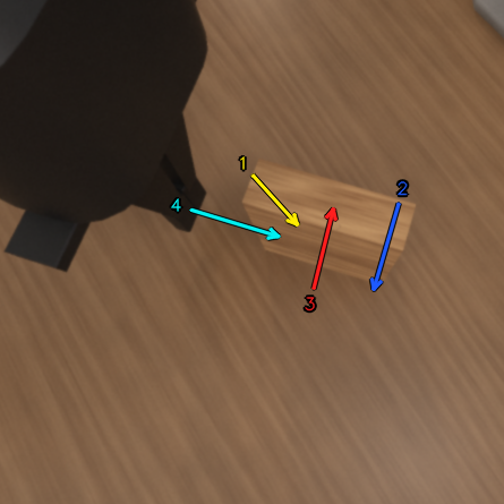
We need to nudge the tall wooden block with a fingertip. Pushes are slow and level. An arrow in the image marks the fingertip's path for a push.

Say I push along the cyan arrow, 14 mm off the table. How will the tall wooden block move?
It slides along with almost no turn.
